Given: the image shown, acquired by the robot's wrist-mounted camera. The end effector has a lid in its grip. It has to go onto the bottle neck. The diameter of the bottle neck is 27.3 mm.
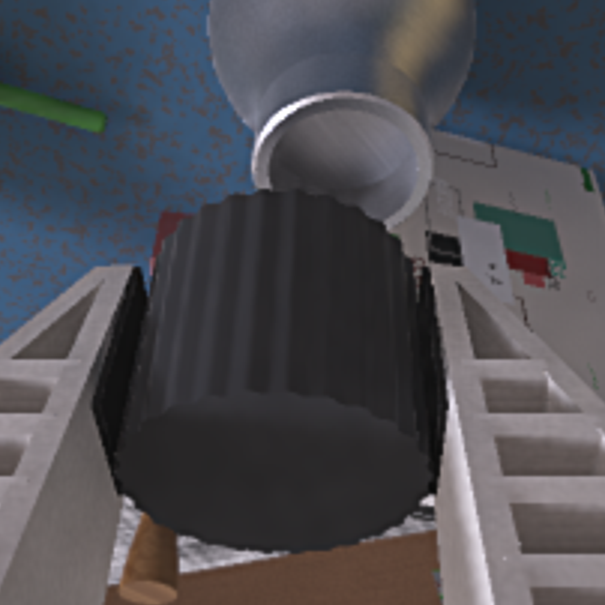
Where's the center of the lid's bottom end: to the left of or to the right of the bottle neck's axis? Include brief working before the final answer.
Leading end at [285, 291], bottle neck at [343, 174]
Gap along the axis ≈ 24.4 mm
Pushed straight on, it lands at [292, 172]
Its miss has a component of 51.2 px to the left
Scale that way ≈ 6.72 px/mm
Offset = 51.2 / 6.72 = 7.6 mm
So: left

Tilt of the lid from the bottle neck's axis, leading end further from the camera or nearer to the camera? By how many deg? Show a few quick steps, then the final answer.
If it were straight, the lid would be seen about 46° from end-on
It's seen about 46° from end-on
Its tail end leans 46 - 46 = 0°
So: 0°

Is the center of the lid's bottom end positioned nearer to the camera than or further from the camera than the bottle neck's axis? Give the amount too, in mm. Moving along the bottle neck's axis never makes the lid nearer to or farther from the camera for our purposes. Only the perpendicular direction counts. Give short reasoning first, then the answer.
Leading end at [285, 291], bottle neck at [343, 174]
Gap along the axis ≈ 24.4 mm
Pushed straight on, it lands at [292, 172]
Its miss has a component of 1.0 px nearer to the camera
Scale that way ≈ 5.4 px/mm
Offset = 1.0 / 5.4 = 0.2 mm
So: nearer, 0.2 mm

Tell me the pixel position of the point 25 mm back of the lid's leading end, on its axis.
[276, 456]

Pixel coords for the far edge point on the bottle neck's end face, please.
[339, 239]

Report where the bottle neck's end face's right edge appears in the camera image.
[430, 177]

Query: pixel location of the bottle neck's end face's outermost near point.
[347, 97]

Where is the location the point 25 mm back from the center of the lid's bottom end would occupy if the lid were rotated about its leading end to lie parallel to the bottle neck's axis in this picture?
[276, 456]
